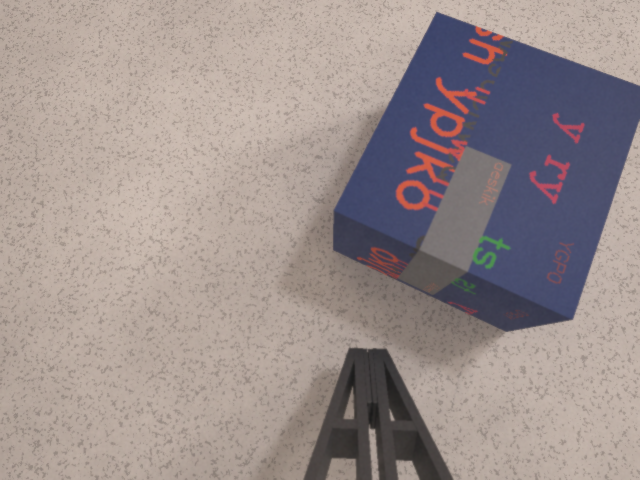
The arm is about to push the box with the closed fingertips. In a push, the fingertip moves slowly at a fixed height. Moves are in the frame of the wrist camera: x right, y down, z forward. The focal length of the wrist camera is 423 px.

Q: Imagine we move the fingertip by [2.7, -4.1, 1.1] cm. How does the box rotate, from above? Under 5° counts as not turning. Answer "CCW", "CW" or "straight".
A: straight

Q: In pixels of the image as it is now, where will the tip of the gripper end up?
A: [447, 218]

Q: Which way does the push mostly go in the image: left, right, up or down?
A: up
